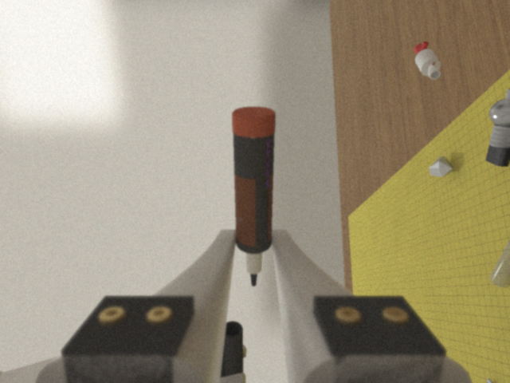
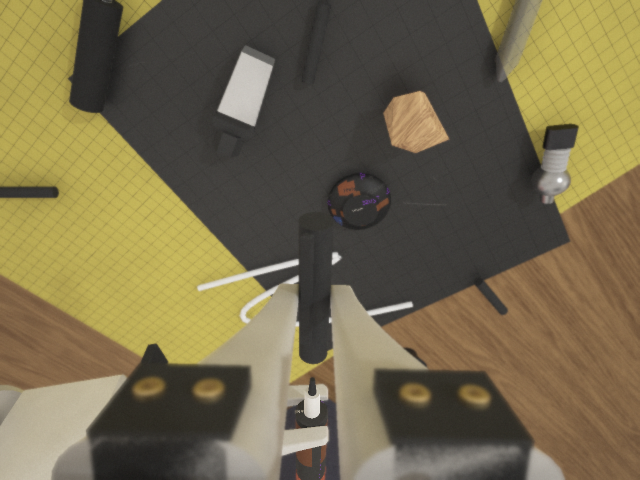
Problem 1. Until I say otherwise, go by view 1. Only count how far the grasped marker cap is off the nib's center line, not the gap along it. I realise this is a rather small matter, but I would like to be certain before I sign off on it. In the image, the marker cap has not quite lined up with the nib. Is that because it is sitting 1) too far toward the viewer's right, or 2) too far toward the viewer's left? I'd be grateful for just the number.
2

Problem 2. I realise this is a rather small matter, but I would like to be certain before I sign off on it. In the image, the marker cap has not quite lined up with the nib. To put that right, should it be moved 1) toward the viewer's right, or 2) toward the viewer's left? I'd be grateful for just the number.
1

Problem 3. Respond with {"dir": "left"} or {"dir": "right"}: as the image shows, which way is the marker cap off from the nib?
{"dir": "left"}
